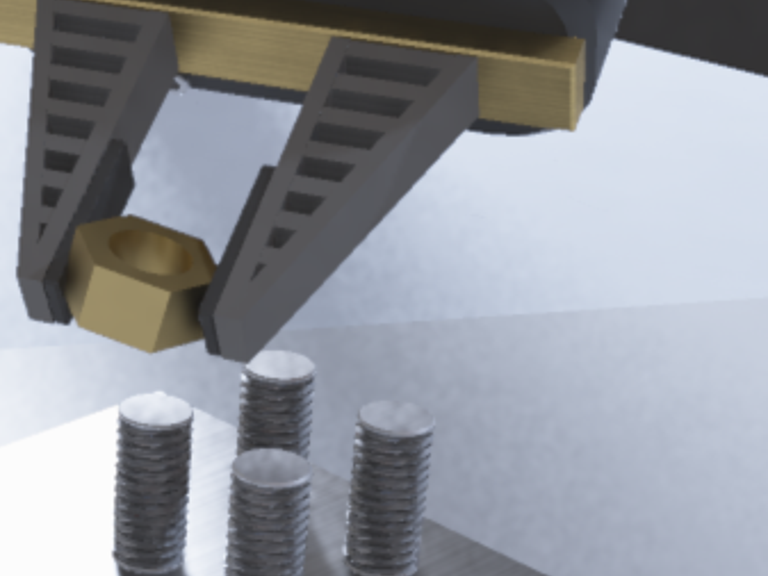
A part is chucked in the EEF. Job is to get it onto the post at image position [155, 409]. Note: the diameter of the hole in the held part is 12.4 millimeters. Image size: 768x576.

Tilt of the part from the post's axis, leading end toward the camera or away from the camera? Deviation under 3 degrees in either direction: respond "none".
away
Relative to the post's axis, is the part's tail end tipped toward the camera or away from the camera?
toward
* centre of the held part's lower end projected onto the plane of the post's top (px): [126, 434]
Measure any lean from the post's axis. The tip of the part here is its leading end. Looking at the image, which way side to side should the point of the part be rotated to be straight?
Right
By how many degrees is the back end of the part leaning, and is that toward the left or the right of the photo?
12°, toward the right.
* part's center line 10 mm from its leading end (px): [150, 253]
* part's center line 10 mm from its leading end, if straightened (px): [135, 248]
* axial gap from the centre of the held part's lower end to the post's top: 19.1 mm
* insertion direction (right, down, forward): [-0.02, 0.90, 0.44]
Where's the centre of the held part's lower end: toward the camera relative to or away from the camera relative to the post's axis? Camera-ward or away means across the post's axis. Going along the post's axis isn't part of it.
toward
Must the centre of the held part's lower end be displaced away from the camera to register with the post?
yes
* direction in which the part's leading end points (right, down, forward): [-0.23, 0.82, 0.52]
